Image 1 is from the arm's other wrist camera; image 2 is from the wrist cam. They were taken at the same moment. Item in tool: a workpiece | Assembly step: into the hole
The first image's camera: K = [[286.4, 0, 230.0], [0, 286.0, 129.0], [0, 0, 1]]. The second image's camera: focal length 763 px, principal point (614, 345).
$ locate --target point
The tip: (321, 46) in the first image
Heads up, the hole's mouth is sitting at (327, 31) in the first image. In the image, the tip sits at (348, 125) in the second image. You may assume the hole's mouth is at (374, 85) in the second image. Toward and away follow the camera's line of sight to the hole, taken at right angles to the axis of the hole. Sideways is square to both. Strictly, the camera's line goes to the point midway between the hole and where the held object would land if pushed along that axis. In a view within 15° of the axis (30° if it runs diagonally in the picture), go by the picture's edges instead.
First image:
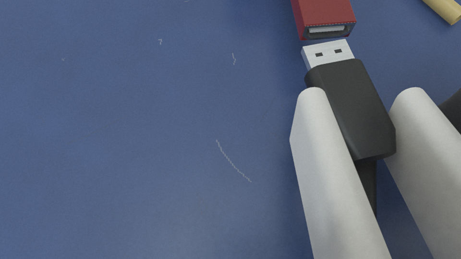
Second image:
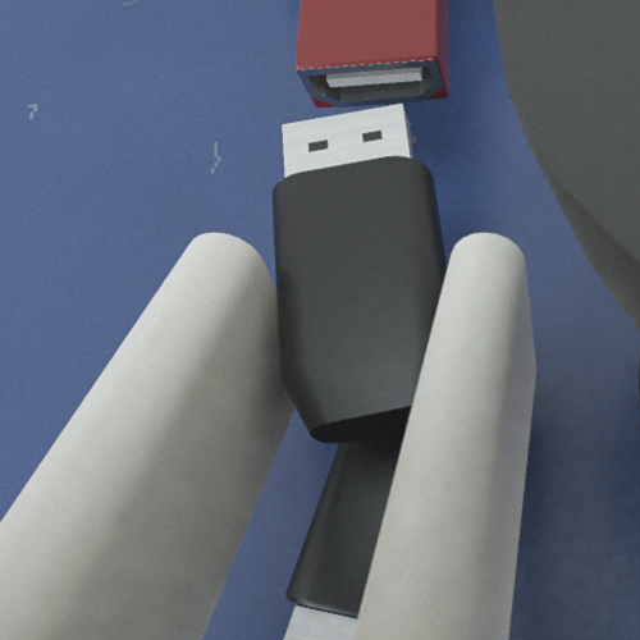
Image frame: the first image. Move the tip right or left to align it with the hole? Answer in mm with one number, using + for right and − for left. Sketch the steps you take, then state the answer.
Tip at (321, 46), hole at (327, 31)
Gap along the axis ≈ 5.4 mm
Pushed straight in, it lands at (318, 33)
Its miss has a component of 9.7 px left
Scale that way ≈ 3.32 px/mm
Offset = 9.7 / 3.32 = 2.9 mm
Answer: 2.9

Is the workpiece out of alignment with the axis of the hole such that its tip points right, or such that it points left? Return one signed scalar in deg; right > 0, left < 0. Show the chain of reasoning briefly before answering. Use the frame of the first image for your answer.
Tip at (321, 46)
30 mm back along its center line: (358, 130)
If it were straight, that would be at (345, 133)
The difference has a component of 13.9 px right
At about 3.89 px/mm, that's 13.9 / 3.89 = 3.6 mm
Its tail end leans asin(3.6 / 30) = 7° that way, so its tip points left
Answer: -7

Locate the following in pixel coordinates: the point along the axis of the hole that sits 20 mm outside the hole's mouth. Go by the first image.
(342, 84)

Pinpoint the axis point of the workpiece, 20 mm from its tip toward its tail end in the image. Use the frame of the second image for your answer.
(363, 267)

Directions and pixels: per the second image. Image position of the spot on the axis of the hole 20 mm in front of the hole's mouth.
(369, 225)

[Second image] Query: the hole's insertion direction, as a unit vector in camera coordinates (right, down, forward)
[-0.09, -0.92, 0.39]

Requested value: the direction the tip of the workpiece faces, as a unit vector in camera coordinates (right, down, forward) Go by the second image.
[-0.22, -0.89, 0.40]

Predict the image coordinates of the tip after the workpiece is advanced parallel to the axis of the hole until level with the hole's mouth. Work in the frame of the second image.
(350, 89)

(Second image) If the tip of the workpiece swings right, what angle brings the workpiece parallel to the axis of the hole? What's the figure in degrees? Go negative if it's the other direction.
6

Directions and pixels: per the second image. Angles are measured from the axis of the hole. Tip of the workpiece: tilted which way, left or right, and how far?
6° to the left
